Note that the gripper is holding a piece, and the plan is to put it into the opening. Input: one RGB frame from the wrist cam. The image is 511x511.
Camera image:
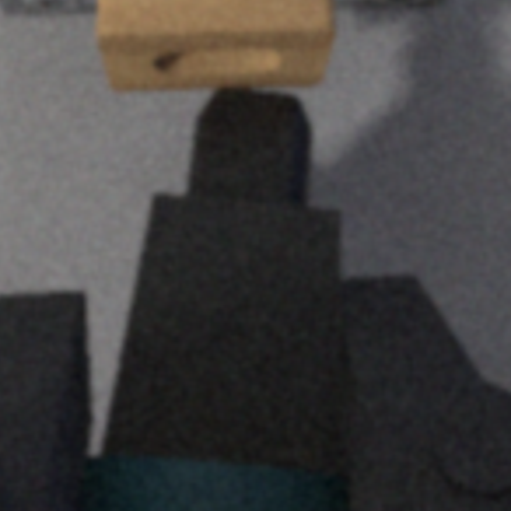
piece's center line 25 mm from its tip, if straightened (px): (271, 426)
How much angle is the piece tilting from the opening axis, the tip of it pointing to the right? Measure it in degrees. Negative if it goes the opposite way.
+8
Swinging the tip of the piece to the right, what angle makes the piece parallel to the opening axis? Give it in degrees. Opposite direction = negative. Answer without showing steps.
-8
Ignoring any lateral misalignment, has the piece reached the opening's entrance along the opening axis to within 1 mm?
yes
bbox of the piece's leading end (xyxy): [214, 87, 300, 107]
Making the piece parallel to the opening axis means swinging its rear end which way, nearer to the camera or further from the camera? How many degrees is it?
further, 2°
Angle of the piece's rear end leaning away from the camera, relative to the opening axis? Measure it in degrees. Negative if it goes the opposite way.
-2
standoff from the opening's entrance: 0.6 mm
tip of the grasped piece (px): (257, 97)
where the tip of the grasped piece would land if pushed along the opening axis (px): (257, 90)
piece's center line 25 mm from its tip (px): (224, 425)
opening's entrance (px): (217, 62)
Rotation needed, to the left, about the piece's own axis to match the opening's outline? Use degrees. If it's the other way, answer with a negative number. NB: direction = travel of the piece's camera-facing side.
0
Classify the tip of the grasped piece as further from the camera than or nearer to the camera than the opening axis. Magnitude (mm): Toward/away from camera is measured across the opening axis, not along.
further, 6.8 mm
